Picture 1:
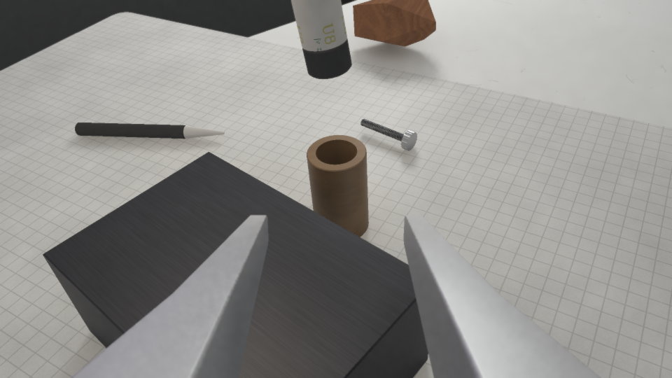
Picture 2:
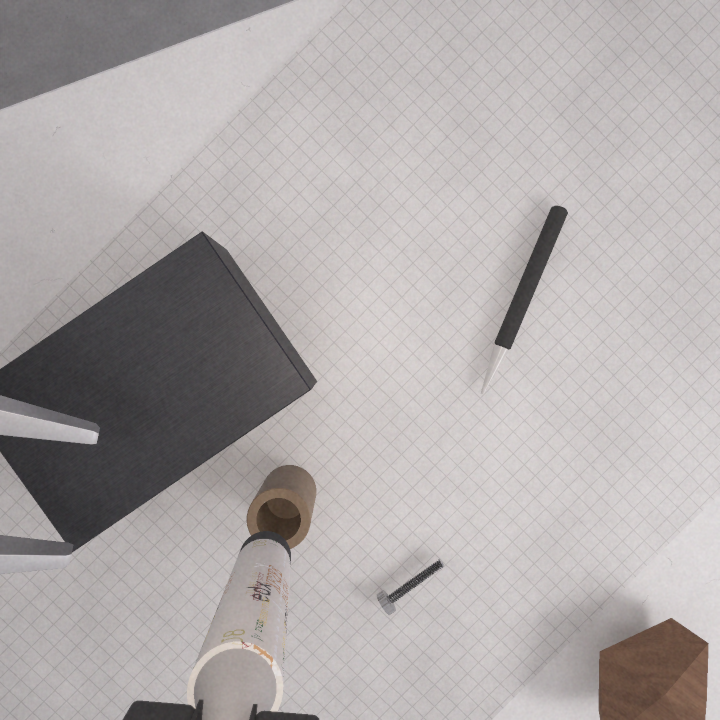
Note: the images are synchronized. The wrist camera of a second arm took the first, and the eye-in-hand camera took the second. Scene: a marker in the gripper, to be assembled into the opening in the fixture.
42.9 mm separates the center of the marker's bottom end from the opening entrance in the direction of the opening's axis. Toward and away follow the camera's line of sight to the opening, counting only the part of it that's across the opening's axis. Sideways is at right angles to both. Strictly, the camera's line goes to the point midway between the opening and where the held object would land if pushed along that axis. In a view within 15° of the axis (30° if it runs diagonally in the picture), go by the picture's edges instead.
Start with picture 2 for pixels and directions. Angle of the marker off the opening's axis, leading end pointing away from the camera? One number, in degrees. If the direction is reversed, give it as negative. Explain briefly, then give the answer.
Leading end at [265, 556]
50 mm back along its center line: [254, 604]
If it were straight, that would be at [240, 623]
The difference has a component of 21.7 px closer to the camera
At about 3.51 px/mm, that's 21.7 / 3.51 = 6.2 mm
Its rear end leans asin(6.2 / 50) = 7° that way, so its leading end points farther from the camera
Answer: 7
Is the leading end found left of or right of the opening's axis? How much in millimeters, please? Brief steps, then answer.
Leading end at [265, 556], opening at [278, 519]
Gap along the axis ≈ 42.9 mm
Pushed straight in, it lands at [279, 520]
Its miss has a component of 0.6 px right
Scale that way ≈ 2.26 px/mm
Offset = 0.6 / 2.26 = 0.3 mm
Answer: Right, 0.3 mm
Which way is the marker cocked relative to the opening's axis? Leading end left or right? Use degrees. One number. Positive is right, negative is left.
-2
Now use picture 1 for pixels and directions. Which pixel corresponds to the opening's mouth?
[336, 151]
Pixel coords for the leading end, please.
[330, 69]
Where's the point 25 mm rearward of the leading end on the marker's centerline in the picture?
[318, 11]
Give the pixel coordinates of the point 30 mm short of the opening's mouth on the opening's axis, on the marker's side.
[332, 96]
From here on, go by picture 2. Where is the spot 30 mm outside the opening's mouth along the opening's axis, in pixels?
[269, 543]
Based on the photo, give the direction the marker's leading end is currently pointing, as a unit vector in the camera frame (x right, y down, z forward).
[-0.10, 0.07, 0.99]
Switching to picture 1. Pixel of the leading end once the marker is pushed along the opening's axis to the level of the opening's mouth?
[336, 151]
